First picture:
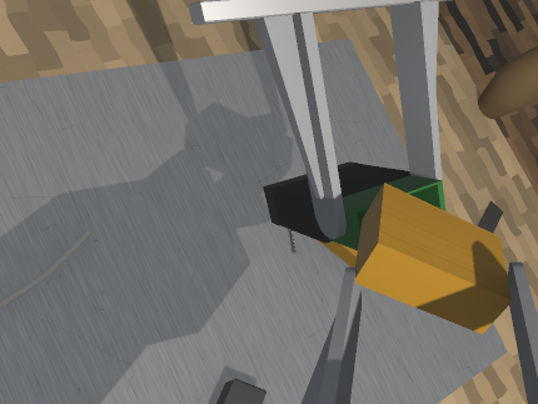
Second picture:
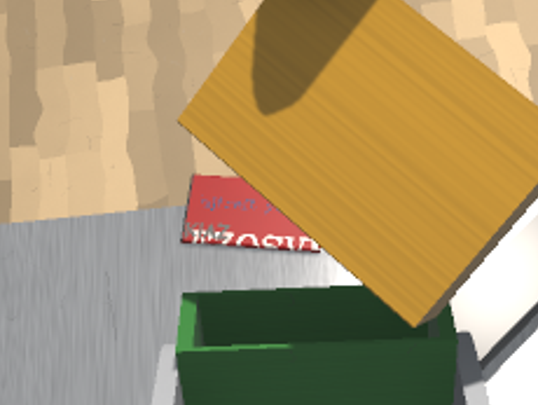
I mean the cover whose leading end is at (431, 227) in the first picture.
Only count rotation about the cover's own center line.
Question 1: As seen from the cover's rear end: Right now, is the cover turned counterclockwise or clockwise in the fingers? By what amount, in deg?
clockwise, 31°

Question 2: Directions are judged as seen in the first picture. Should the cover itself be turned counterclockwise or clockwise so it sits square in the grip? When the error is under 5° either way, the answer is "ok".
counterclockwise

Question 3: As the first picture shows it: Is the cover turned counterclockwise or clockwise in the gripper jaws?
clockwise

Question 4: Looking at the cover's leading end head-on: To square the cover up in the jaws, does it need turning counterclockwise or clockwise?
clockwise
